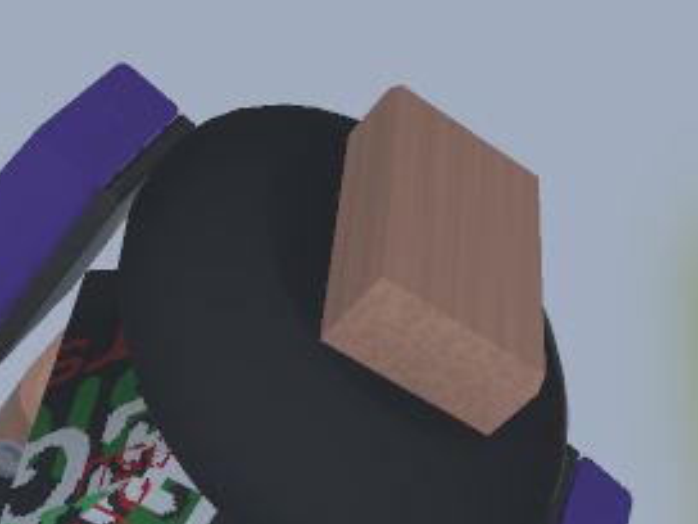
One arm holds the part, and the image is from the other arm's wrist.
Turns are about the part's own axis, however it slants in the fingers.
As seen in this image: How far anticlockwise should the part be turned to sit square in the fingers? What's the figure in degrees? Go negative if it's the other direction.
-16

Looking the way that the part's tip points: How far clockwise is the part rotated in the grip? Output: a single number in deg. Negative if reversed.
+16

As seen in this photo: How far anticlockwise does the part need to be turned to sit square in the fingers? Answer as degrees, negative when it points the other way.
-16

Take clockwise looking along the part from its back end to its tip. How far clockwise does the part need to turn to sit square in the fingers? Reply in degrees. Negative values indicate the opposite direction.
-16

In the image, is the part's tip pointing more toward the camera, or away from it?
Toward
